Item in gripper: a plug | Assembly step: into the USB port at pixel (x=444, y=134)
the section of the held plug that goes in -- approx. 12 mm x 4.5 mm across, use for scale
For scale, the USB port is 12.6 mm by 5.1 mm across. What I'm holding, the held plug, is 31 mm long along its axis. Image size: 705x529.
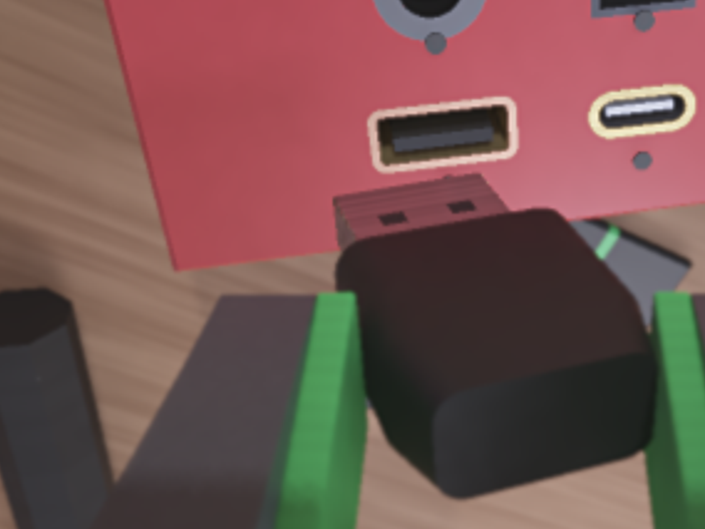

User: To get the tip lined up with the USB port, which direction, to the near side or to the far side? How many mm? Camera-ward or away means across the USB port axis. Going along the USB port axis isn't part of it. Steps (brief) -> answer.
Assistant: Tip at [409, 208], USB port at [444, 134]
Gap along the axis ≈ 19.7 mm
Pushed straight in, it lands at [389, 104]
Its miss has a component of 41.5 px to the near side
Scale that way ≈ 9.67 px/mm
Offset = 41.5 / 9.67 = 4.3 mm
=> 4.3 mm to the far side
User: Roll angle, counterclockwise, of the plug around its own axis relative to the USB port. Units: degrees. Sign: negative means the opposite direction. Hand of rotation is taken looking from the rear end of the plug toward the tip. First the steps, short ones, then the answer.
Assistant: Across its tip, its midline runs from [334, 221] to [481, 195]
Matched to the USB port, that would run from [334, 224] to [480, 192]
So it's rolled about 3° clockwise
=> -3
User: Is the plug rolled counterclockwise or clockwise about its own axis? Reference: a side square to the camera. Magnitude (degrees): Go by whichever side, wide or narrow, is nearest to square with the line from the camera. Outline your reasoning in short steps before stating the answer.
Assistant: Across its tip, its midline runs from [334, 221] to [481, 195]
Square to the camera, that would run from [344, 249] to [472, 167]
So it's rolled about 26° clockwise
=> 26° clockwise
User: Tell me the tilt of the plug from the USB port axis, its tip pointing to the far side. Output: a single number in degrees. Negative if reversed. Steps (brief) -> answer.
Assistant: If it were straight, the plug would be seen about 30° from end-on
It's seen about 29° from end-on
Its rear end leans 30 - 29 = 1° to the near side, so its tip points to the far side
=> +1
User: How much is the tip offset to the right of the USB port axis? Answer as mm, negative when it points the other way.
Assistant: -4.3
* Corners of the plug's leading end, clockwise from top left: [331, 194], [480, 170], [481, 220], [337, 246]
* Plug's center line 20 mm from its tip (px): [490, 335]
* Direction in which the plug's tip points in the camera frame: [-0.35, -0.47, 0.81]
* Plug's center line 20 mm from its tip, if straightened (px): [437, 359]
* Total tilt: 11°
